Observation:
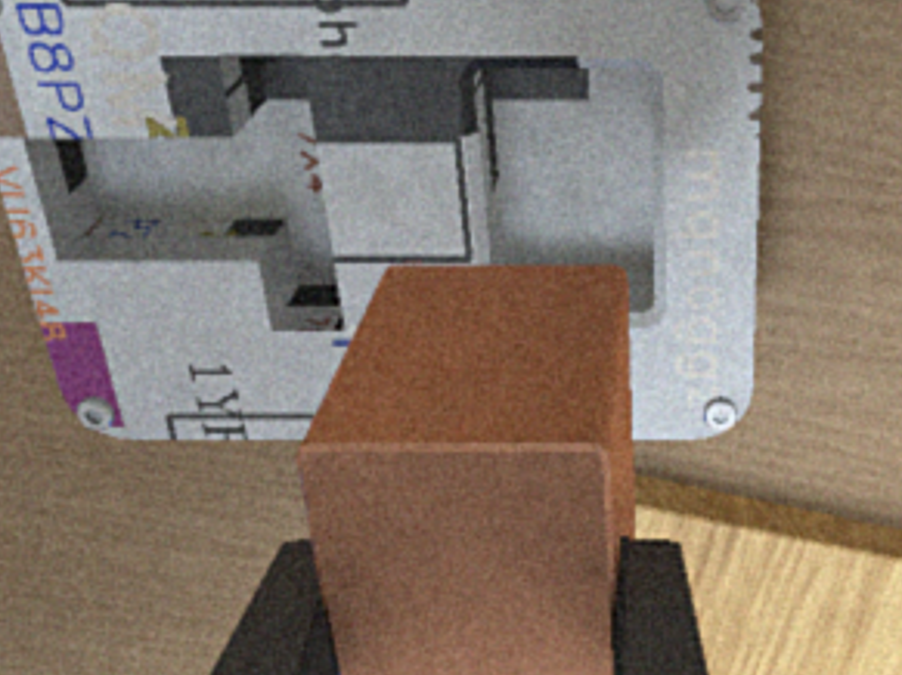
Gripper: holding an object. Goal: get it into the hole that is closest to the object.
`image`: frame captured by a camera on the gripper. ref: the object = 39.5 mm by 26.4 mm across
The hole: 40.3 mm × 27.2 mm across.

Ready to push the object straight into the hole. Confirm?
Yes. It's lined up and straight, so push it straight in.
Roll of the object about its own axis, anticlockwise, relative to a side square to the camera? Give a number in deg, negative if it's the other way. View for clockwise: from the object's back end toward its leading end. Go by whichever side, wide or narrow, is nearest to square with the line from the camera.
15
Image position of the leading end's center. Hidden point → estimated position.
(518, 424)
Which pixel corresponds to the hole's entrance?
(567, 201)
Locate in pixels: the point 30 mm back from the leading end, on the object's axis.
(485, 575)
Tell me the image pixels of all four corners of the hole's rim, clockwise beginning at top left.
(471, 72), (650, 72), (654, 317), (493, 317)
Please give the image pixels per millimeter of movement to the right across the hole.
6.3
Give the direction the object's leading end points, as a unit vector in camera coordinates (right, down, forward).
[0.00, -0.56, 0.83]
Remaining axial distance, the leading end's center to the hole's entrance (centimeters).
7.37 cm
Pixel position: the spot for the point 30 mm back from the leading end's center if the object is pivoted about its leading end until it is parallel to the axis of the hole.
(485, 576)
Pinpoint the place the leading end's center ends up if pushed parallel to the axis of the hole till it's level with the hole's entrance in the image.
(567, 198)
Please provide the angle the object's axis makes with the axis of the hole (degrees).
0 degrees
